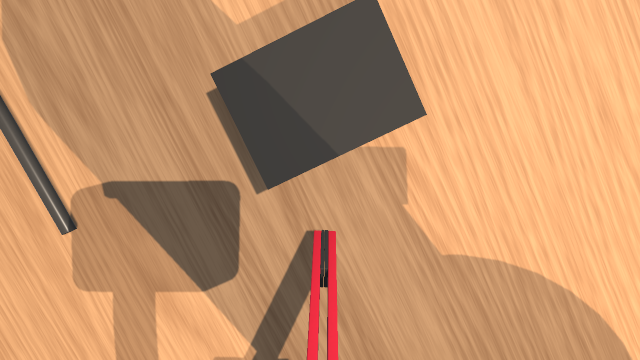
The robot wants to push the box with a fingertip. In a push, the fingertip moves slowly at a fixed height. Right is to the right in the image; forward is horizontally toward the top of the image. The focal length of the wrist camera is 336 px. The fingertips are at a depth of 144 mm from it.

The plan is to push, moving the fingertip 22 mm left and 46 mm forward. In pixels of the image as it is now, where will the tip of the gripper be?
(272, 129)

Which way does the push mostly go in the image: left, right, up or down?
up

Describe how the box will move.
It slides, and turns clockwise by about 30° (seen from above).
